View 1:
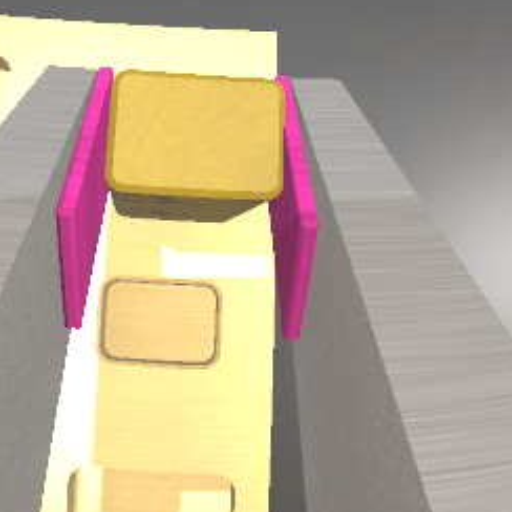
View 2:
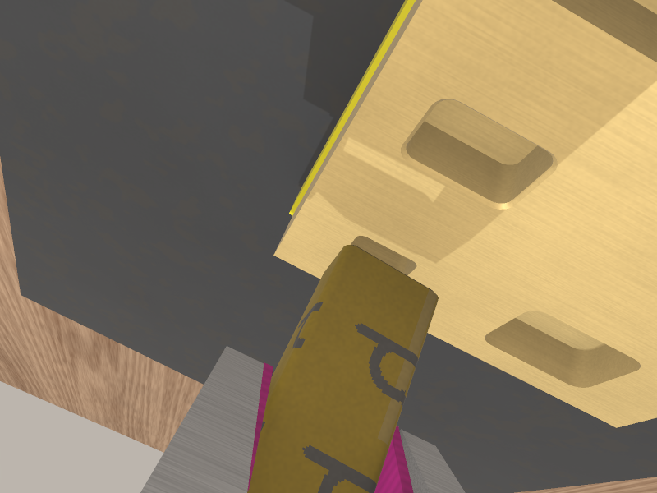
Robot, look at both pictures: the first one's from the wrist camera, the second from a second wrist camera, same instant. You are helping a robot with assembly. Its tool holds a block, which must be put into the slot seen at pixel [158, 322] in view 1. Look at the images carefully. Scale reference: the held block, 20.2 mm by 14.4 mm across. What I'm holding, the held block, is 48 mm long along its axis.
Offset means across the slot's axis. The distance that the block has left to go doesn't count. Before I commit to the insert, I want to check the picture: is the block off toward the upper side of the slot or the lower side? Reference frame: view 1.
It's off toward the upper side in the picture.
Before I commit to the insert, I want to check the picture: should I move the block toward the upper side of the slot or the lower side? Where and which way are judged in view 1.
Move it toward the lower side in the picture.
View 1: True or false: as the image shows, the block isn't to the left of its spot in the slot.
True
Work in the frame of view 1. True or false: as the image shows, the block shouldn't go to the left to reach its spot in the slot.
False
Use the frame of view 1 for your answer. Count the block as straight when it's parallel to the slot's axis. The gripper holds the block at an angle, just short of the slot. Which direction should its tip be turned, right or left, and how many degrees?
Right, 3.7 degrees
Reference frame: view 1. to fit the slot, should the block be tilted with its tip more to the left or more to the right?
right
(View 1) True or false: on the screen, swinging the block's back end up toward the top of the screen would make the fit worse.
False
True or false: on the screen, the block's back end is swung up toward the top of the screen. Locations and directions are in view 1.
False
